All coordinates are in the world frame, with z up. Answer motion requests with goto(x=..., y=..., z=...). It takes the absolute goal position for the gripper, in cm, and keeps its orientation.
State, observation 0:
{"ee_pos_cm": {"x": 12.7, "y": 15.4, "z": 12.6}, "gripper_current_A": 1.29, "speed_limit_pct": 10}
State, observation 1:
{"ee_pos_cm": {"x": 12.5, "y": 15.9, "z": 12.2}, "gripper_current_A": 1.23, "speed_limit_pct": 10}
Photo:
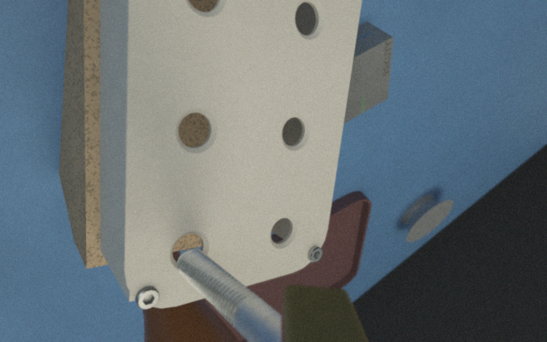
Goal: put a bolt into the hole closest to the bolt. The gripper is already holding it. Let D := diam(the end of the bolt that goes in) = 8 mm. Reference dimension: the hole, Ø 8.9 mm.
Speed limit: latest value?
10%
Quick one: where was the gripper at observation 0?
{"x": 12.7, "y": 15.4, "z": 12.6}
